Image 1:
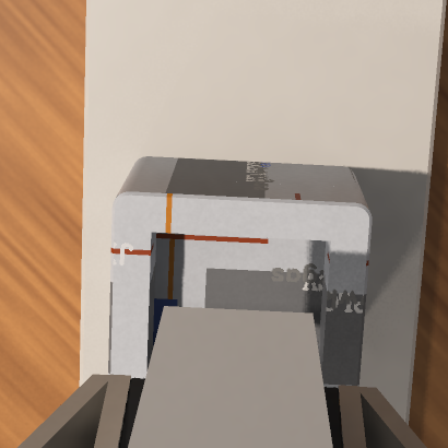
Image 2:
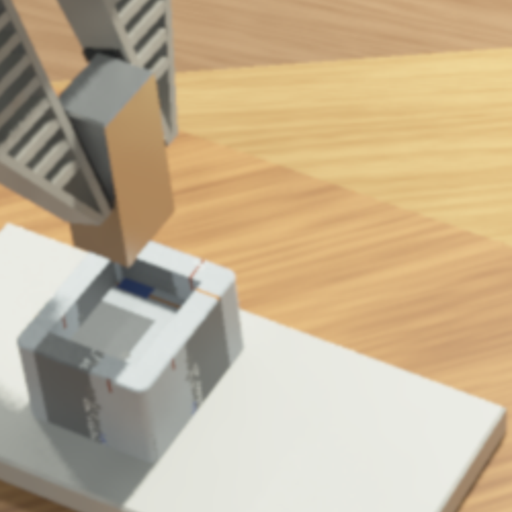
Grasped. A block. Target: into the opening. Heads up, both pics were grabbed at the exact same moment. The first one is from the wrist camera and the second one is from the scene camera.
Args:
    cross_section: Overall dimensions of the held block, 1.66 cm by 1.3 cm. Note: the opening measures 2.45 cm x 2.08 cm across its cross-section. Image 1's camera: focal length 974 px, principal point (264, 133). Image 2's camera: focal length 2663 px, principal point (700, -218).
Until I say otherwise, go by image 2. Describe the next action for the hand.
It's lined up and straight, so push it straight in.
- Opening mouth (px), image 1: (237, 308)
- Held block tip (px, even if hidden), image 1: (235, 361)
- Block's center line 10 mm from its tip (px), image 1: (233, 402)
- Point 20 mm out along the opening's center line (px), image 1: (234, 371)
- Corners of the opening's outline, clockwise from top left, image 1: (151, 232), (331, 241), (321, 383), (146, 374)
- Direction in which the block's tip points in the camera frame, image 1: [-0.01, -0.19, 0.98]
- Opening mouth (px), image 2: (126, 306)
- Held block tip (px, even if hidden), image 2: (125, 230)
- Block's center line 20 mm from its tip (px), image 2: (112, 159)
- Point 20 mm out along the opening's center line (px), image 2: (114, 239)
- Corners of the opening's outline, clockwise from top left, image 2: (117, 250), (202, 281), (135, 365), (49, 332)
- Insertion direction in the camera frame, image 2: [-0.01, 0.80, 0.60]
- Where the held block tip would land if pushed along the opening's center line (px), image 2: (139, 311)
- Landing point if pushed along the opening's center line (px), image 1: (239, 287)
